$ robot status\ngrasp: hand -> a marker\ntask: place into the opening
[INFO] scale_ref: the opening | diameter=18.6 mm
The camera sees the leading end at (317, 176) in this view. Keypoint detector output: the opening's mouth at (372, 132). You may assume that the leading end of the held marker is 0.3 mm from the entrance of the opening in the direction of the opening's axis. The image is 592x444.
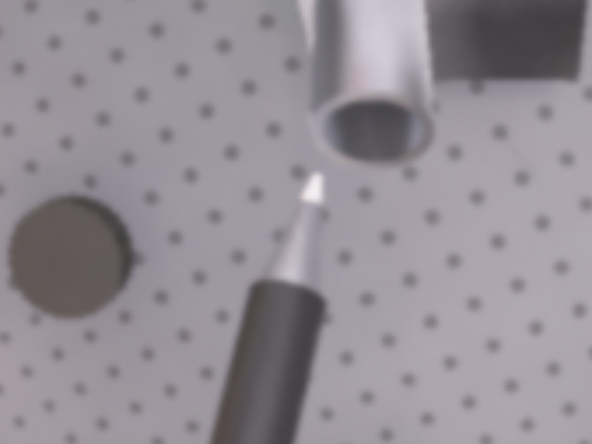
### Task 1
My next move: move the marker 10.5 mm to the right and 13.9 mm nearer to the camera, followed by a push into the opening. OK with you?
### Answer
No. Swing the marker's back end 10° to the right and 6° nearer to the camera, pivoting on its leading end. Then make that move, and slide it straight in.
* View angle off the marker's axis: 59°
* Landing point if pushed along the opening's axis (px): (317, 175)
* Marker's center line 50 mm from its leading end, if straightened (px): (308, 404)
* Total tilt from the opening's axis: 12°
